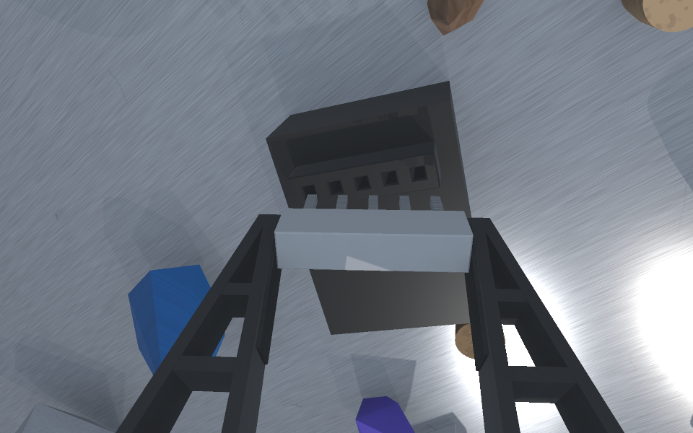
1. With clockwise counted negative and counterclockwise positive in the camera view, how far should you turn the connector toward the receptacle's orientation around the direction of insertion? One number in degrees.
+14°

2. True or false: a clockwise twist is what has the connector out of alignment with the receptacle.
True

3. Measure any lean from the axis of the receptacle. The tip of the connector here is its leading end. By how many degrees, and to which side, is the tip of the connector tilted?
6° to the left

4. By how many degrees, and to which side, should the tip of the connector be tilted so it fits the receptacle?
6° to the right

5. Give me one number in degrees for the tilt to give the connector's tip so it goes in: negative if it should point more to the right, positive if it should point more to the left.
-6°

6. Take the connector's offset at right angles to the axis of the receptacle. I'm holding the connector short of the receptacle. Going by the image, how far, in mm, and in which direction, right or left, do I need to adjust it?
4.3 mm, left

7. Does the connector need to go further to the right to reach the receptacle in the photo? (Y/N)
N

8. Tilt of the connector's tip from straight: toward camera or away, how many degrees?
Away, 3°
